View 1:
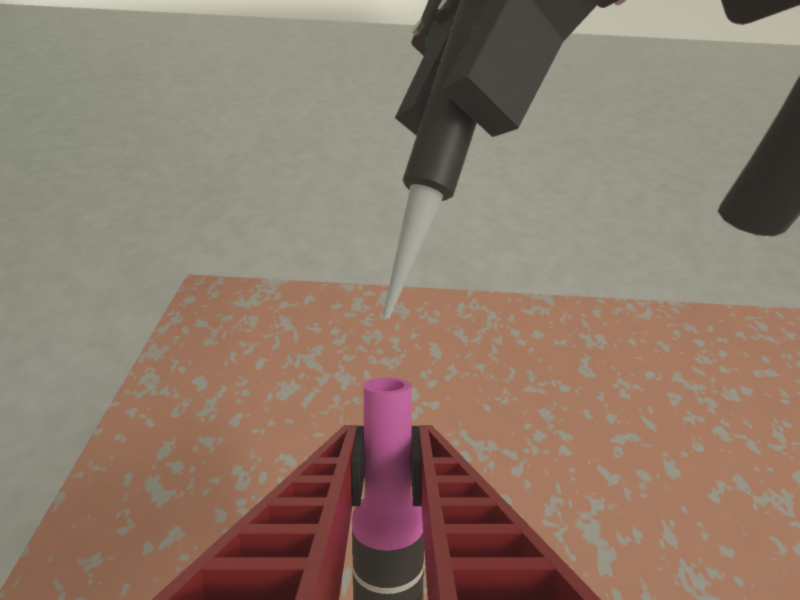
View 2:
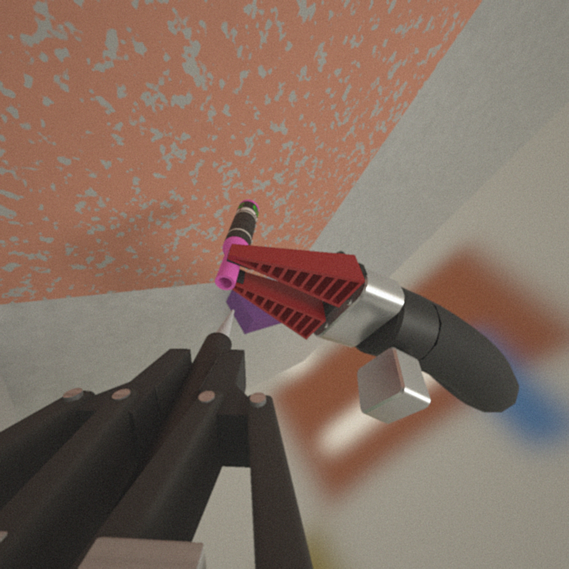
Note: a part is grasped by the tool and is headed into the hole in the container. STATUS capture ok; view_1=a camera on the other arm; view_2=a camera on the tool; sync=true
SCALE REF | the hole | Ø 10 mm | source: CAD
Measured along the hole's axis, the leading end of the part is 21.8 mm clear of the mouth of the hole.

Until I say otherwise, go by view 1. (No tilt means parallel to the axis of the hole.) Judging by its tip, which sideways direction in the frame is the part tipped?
Left
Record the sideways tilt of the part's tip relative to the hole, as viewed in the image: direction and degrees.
Left, 18°
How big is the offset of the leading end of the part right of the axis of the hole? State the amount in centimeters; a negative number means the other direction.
-0.04
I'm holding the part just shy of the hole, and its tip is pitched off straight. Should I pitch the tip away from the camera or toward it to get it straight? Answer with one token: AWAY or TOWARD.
AWAY
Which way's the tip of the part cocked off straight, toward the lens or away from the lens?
Toward
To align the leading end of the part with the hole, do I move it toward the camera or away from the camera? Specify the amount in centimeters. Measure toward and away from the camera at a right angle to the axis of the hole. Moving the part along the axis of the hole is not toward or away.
Away, 1.03 cm
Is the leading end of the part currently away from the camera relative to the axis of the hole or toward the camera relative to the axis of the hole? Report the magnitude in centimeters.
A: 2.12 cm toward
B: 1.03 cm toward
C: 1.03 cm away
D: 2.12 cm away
B
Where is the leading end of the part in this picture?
[385, 317]
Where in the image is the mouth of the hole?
[387, 385]
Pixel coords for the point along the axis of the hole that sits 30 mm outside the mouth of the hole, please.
[387, 282]
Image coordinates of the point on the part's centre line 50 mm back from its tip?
[444, 136]
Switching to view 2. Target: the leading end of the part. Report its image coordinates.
[232, 310]
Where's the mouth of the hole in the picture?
[224, 282]
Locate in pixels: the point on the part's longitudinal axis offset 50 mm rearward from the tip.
[210, 362]
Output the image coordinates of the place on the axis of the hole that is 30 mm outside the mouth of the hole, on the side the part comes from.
[214, 315]
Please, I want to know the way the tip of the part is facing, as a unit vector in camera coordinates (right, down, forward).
[0.02, -0.38, 0.93]
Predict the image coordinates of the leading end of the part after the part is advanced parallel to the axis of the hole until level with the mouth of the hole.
[238, 288]
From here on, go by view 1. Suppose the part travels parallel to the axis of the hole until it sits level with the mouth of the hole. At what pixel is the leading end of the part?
[386, 397]
